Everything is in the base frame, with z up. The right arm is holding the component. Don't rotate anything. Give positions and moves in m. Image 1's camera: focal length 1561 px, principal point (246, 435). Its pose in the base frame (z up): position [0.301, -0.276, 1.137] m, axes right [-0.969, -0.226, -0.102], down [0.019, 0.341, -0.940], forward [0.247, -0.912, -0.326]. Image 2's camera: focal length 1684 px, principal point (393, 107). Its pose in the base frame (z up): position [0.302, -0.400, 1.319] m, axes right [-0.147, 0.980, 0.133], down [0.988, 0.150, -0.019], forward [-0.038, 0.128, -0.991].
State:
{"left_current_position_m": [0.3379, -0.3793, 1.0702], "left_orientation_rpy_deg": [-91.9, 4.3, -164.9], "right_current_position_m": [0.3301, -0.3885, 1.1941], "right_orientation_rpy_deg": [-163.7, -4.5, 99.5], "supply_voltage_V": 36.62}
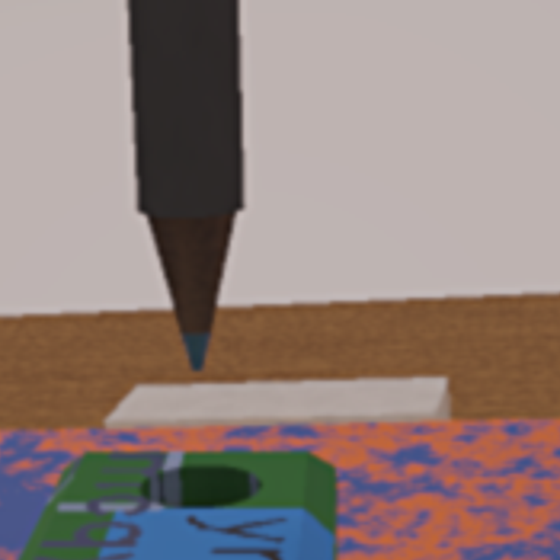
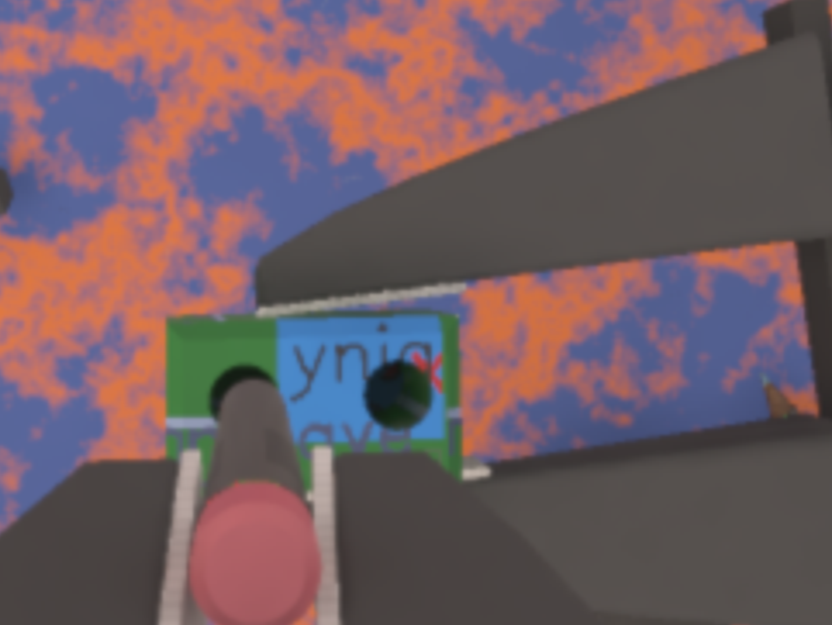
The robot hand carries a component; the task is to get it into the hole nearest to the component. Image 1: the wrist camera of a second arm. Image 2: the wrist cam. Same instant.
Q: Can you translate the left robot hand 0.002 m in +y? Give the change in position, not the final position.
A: [0.0000, 0.0020, 0.0000]
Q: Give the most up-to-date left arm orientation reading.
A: [-91.9, 4.3, -164.9]
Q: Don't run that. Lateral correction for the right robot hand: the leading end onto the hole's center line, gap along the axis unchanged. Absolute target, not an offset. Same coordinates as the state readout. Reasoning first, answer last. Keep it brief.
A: Now at [0.3301, -0.3885, 1.1941]
Move by [0.0003, -0.0007, 0.0000]
x: 0.3301 + 0.0003 = 0.3304
y: -0.3885 - 0.0007 = -0.3892
z: 1.1941 + 0.0000 = 1.1941
So: [0.3304, -0.3892, 1.1941]
